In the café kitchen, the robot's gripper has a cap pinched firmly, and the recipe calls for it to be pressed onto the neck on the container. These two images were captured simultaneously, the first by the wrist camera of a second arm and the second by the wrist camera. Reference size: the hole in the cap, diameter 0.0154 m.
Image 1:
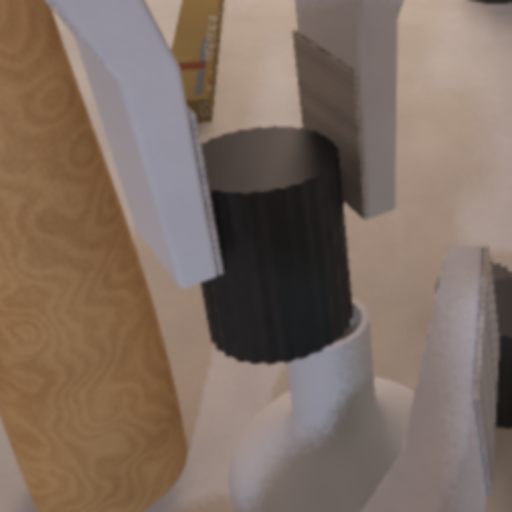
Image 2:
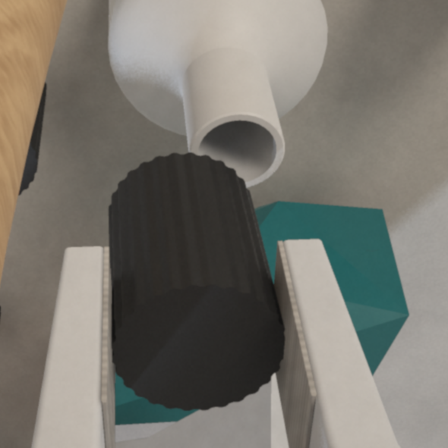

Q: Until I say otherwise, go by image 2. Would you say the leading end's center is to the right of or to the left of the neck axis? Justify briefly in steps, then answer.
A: Leading end at (180, 212), neck at (237, 152)
Gap along the axis ≈ 7.9 mm
Pushed straight on, it lands at (177, 179)
Its miss has a component of 62.7 px to the left
Scale that way ≈ 6.62 px/mm
Offset = 62.7 / 6.62 = 9.5 mm
Answer: left
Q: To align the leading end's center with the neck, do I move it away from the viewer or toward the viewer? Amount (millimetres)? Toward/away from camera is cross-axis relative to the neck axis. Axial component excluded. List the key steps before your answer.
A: Image 2: leading end at (180, 212), neck at (237, 152)
Image 1: leading end at (282, 319), neck at (325, 320)
Let g be the gap along the axis, d the offset away from image 2's camera, and s the offset to the right in image 2
s ≈ -9.5 mm
In image 2 it looks 7.2 mm out along the axis: 0.6 g + 0.8 d + 0.05 s = 7.2
In image 1 it looks 1.1 mm out along the axis: 0.77 g - 0.55 d + 0.33 s = 1.1
Solving: g = 8.0 mm, d = 3.6 mm
Answer: 3.6 mm toward
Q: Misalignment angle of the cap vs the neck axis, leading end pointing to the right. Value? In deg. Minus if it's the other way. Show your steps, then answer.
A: Leading end at (180, 212)
20 mm back along its center line: (193, 306)
If it were straight, that would be at (189, 313)
The difference has a component of 4.9 px to the right
At about 7.84 px/mm, that's 4.9 / 7.84 = 0.6 mm
Its tail end leans asin(0.6 / 20) = 2° that way, so its leading end points to the left
Answer: -2
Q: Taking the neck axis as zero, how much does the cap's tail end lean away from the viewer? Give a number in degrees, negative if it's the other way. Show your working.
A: If it were straight, the cap would be seen about 40° from end-on
It's seen about 37° from end-on
Its tail end leans 40 - 37 = 3° toward the viewer, so its leading end points away from the viewer
Answer: -3
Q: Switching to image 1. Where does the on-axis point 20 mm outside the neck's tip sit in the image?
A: (315, 220)
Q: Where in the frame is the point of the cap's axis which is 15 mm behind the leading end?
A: (271, 235)
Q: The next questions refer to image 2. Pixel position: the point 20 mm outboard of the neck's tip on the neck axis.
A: (253, 242)
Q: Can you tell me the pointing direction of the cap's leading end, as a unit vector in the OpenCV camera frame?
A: [-0.03, -0.55, 0.84]
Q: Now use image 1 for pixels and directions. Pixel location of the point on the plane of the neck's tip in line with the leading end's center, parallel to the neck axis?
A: (288, 358)
